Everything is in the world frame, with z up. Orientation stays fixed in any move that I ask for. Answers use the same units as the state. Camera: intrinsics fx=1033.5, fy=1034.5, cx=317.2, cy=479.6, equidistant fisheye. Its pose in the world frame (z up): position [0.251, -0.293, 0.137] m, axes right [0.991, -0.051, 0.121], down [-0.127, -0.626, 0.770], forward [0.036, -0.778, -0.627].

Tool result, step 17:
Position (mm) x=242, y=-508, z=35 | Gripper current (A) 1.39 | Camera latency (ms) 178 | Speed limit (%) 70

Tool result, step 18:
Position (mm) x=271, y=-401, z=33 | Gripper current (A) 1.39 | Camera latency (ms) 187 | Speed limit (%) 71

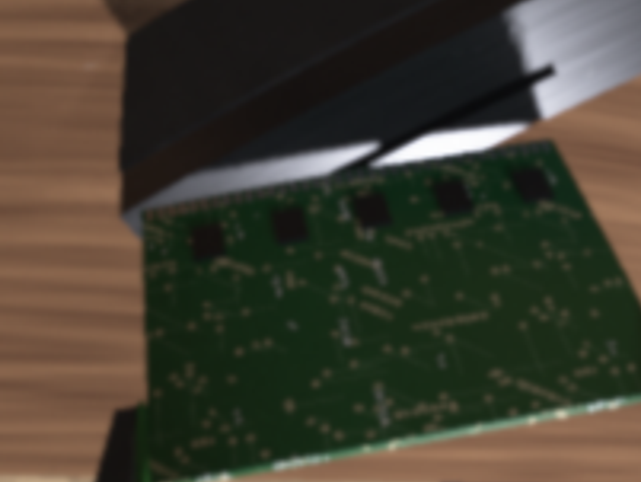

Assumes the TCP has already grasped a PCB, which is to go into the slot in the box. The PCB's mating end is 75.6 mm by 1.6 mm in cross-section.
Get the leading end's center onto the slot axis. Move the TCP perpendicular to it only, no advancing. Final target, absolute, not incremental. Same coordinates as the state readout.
x=275, y=-402, z=33
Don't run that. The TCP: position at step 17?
x=242, y=-508, z=35
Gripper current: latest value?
1.39 A
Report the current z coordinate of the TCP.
33
